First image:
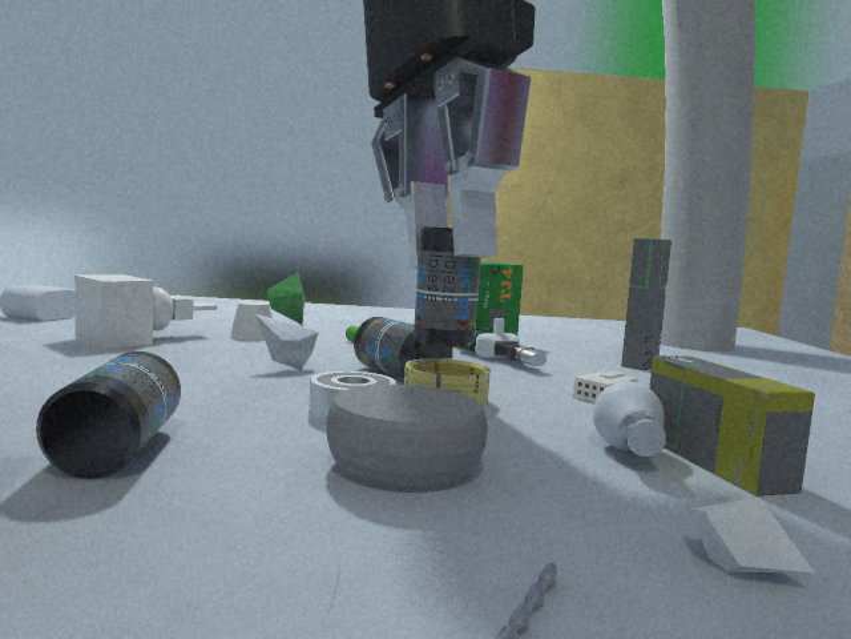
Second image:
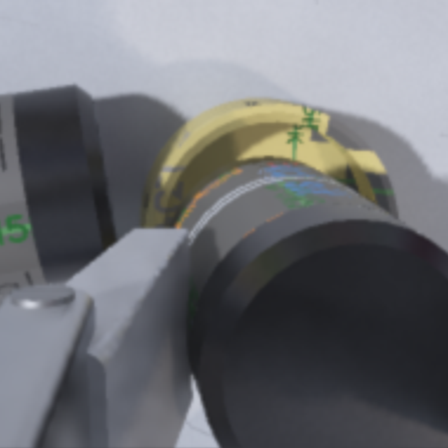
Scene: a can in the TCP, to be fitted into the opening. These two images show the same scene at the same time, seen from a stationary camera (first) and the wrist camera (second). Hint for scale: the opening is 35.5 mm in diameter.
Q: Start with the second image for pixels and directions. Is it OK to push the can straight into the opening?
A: Not yet. Move the can 3.7 mm right. Then guide it straight in.
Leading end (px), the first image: x=443, y=342
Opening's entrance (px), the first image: x=447, y=366
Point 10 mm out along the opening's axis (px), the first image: x=449, y=346
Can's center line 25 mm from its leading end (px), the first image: x=447, y=291
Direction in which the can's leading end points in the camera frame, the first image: [-0.06, 0.99, 0.13]
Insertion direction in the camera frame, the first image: [-0.06, 0.99, 0.13]
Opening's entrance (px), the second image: x=275, y=232
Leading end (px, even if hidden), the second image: x=263, y=253
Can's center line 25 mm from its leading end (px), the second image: x=295, y=295
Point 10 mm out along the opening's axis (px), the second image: x=286, y=245
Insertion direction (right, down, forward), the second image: [-0.22, -0.15, 0.96]
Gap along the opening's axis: 11.3 mm
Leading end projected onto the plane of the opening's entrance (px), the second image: x=252, y=238
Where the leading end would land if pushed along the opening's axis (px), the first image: x=442, y=365
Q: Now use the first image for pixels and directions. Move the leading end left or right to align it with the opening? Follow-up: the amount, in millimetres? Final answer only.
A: 2.8 mm right
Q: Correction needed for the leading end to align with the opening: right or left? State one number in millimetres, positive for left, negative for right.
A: -2.8
